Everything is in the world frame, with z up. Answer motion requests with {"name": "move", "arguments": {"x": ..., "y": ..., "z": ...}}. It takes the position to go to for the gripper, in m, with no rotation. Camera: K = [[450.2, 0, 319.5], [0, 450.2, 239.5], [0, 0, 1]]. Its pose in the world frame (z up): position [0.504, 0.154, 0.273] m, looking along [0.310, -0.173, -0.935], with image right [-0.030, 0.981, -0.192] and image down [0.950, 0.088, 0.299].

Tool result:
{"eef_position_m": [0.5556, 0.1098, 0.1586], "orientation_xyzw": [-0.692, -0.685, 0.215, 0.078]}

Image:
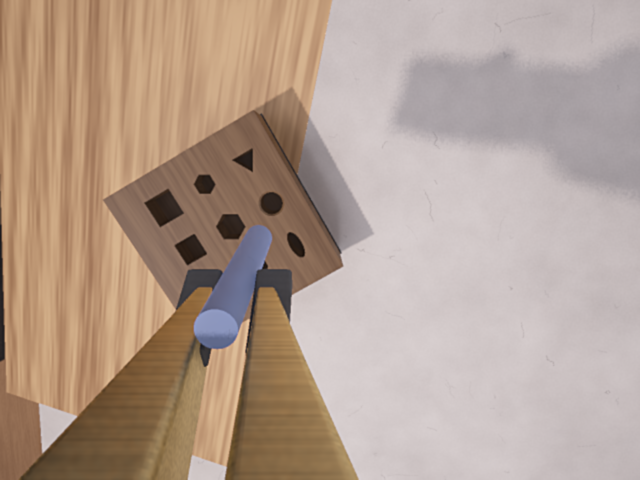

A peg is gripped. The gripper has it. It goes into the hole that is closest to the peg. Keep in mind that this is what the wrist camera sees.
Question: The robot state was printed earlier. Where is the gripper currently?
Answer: [0.5556, 0.1098, 0.1586]
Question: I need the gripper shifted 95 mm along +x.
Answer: {"name": "move", "arguments": {"x": 0.6506, "y": 0.1098, "z": 0.1586}}
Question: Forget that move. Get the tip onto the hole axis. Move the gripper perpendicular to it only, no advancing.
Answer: {"name": "move", "arguments": {"x": 0.5518, "y": 0.1069, "z": 0.1587}}
